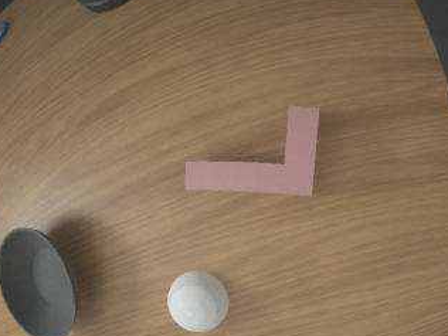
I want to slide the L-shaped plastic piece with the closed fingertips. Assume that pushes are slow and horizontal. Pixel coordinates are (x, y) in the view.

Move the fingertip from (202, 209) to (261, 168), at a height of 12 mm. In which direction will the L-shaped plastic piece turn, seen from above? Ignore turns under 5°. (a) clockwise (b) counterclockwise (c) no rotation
a
